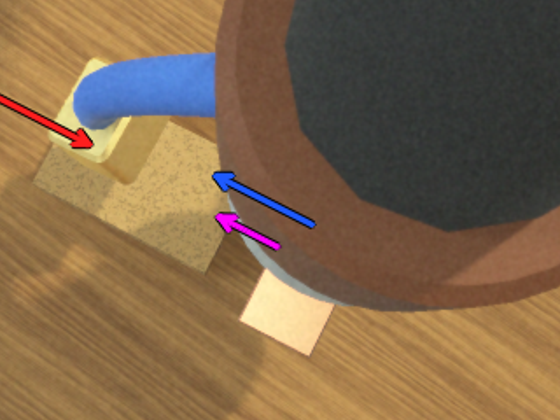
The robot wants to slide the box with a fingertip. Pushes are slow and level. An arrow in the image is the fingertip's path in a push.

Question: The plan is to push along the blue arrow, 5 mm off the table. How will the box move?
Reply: It slides, and turns counterclockwise by about 5° (seen from above).
